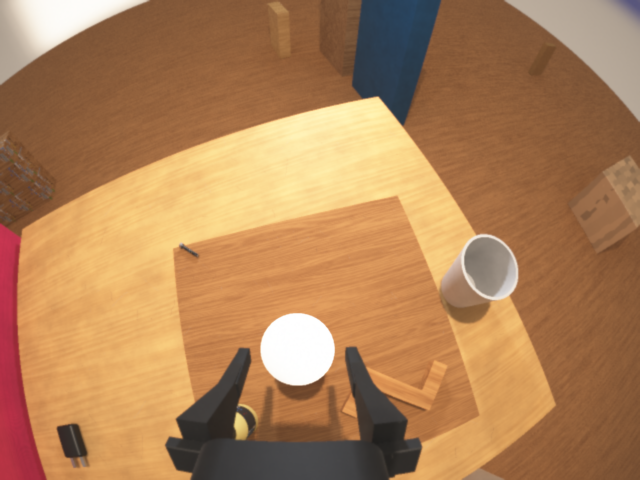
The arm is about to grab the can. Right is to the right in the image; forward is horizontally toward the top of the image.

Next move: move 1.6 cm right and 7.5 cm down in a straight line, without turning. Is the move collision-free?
No.
